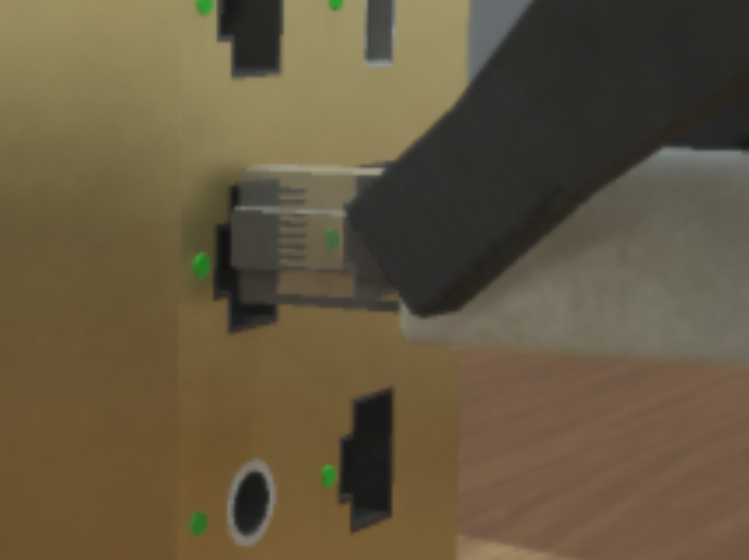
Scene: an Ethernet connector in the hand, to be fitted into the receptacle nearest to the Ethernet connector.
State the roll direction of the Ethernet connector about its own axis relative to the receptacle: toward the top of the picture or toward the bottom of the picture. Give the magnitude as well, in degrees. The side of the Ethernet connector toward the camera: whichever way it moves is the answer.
Up, 1 degree
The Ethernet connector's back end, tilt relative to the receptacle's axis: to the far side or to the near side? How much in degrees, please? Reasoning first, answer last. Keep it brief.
If it were straight, the Ethernet connector would be seen about 57° from end-on
It's seen about 71° from end-on
Its back end leans 71 - 57 = 14° to the far side, so its tip points to the near side
Answer: Far side, 14 degrees
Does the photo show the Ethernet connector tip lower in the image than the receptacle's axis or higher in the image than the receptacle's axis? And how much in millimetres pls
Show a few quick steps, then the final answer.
Tip at (251, 231), receptacle at (254, 254)
Gap along the axis ≈ 1.0 mm
Pushed straight in, it lands at (242, 230)
Its miss has a component of 22.6 px toward the top of the picture
Scale that way ≈ 11.2 px/mm
Offset = 22.6 / 11.2 = 2.0 mm
Answer: Higher, 2.0 mm
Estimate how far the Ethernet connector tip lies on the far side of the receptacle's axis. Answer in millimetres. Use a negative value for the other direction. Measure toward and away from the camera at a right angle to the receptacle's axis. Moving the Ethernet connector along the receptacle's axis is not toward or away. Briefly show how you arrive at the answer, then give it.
Tip at (251, 231), receptacle at (254, 254)
Gap along the axis ≈ 1.0 mm
Pushed straight in, it lands at (242, 230)
Its miss has a component of 14.6 px to the near side
Scale that way ≈ 6.06 px/mm
Offset = 14.6 / 6.06 = 2.4 mm
Answer: -2.4
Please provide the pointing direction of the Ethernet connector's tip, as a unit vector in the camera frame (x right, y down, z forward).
[-0.90, -0.03, 0.43]
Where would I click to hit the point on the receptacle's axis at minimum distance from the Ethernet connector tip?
(263, 255)
